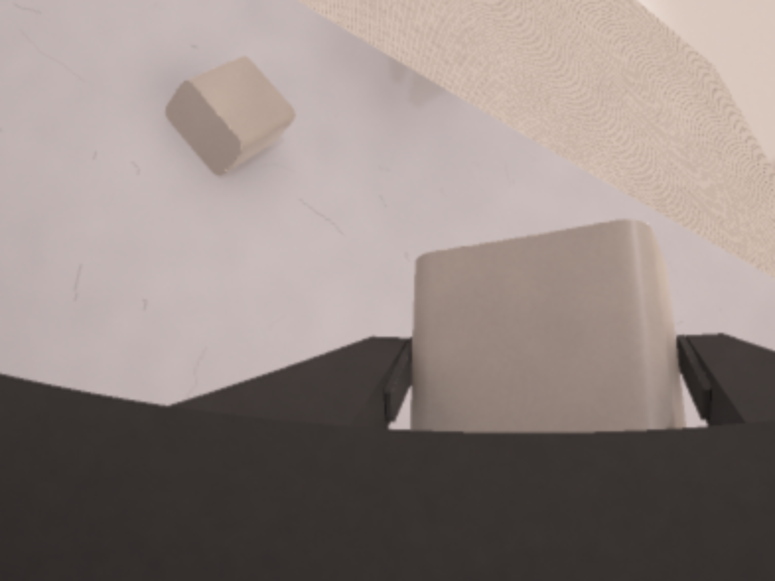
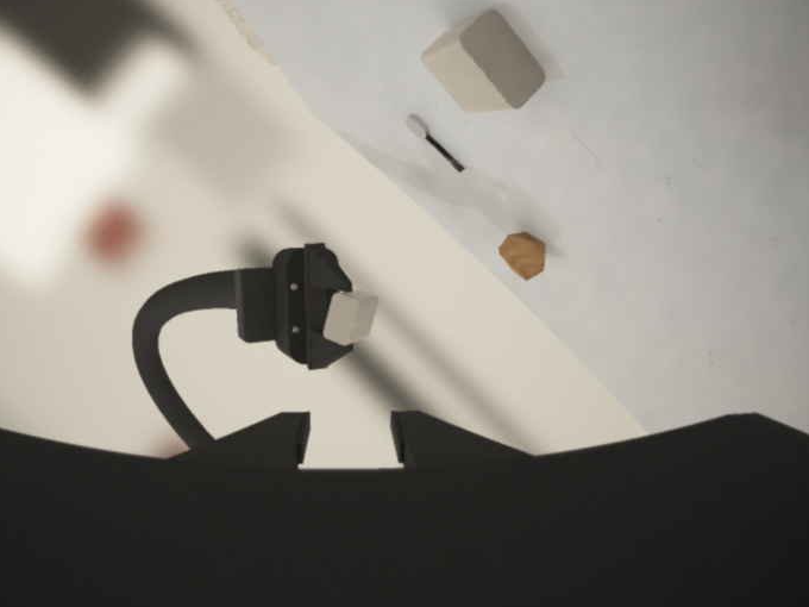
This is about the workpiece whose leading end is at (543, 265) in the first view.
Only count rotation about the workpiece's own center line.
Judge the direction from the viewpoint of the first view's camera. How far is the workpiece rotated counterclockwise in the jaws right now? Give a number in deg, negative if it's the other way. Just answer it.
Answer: 16.4
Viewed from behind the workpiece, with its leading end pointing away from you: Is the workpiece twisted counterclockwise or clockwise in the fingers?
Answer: Counterclockwise
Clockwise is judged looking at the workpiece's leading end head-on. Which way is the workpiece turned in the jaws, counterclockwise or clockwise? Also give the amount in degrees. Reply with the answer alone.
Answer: Clockwise, 16.4 degrees
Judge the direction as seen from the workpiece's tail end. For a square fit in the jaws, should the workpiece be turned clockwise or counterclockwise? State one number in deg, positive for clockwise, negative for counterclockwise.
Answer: 16.4
